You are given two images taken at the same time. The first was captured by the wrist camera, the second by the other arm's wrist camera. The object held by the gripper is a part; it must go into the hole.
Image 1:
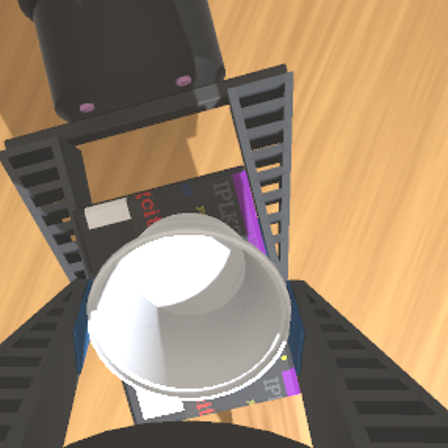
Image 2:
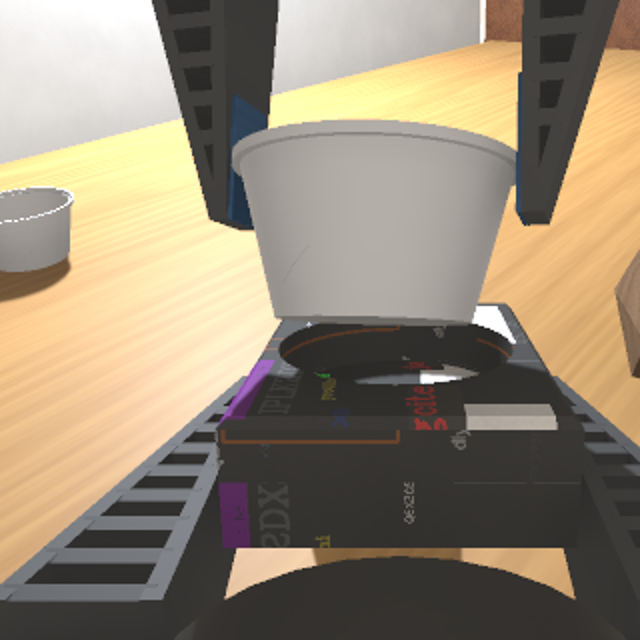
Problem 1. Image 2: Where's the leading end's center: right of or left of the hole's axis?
Left
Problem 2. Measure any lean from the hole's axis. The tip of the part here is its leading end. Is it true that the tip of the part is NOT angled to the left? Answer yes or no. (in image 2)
no
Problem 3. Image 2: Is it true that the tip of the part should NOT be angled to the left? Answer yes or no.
yes
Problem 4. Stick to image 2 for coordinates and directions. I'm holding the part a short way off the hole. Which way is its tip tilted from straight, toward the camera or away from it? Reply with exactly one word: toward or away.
toward
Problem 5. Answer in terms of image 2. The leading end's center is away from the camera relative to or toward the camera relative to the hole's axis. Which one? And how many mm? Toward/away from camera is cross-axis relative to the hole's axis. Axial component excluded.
Toward, 15.6 mm
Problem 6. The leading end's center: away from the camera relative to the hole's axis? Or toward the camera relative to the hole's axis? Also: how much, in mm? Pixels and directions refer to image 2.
Toward, 15.6 mm
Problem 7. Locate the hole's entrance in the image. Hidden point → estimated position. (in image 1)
[191, 308]
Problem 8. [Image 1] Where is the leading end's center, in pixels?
[189, 266]
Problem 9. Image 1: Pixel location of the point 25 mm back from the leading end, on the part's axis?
[189, 311]
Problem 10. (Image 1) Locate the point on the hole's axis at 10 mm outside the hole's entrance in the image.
[189, 317]
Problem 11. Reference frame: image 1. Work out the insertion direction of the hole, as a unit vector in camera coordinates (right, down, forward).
[0.05, -0.15, 0.99]
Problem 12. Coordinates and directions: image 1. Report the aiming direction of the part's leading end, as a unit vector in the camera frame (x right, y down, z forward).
[0.00, -0.44, 0.90]
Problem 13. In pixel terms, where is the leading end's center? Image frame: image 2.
[374, 321]
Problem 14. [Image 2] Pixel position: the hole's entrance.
[396, 344]
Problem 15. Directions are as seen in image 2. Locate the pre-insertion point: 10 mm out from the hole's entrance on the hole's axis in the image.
[396, 298]
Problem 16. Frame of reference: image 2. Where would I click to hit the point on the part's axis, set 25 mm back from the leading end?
[377, 190]
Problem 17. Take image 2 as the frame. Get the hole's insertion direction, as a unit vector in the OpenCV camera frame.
[0.00, 0.97, 0.26]
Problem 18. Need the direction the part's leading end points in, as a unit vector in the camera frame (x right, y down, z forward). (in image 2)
[-0.03, 1.00, -0.05]
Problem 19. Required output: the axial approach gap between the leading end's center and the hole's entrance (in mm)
9.4 mm
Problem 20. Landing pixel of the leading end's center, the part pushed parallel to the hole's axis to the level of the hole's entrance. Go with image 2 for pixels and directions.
[374, 367]
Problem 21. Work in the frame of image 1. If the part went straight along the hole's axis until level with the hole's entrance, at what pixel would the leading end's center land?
[191, 261]
